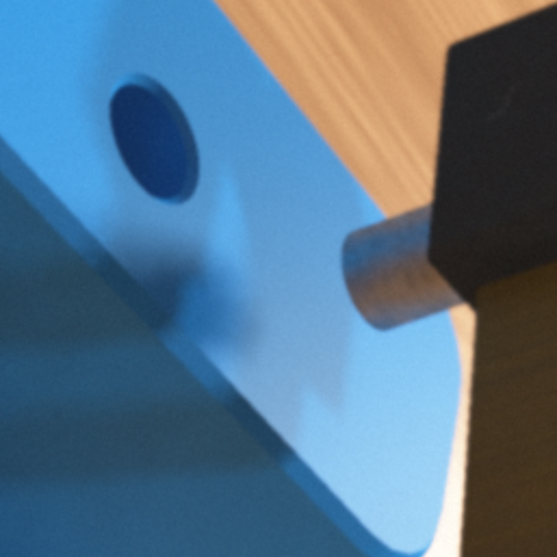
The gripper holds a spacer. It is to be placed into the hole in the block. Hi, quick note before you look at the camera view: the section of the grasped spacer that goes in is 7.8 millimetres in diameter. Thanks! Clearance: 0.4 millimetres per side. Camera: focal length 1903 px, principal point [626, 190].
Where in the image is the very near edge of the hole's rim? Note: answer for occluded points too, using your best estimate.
[122, 147]
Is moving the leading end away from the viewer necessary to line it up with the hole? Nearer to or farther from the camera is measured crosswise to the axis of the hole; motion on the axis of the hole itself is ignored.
no
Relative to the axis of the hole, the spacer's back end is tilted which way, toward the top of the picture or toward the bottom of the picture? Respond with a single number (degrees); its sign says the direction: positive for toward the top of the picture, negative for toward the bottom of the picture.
0
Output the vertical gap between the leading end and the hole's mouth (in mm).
6.4
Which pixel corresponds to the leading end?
[370, 280]
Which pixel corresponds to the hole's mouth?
[155, 138]
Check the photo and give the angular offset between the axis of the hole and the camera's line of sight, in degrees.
58
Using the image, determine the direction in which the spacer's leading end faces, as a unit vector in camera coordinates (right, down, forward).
[-0.89, 0.31, 0.34]
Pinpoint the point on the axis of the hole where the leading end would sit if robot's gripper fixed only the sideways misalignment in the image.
[230, 108]
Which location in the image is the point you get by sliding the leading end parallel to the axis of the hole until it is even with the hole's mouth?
[299, 305]
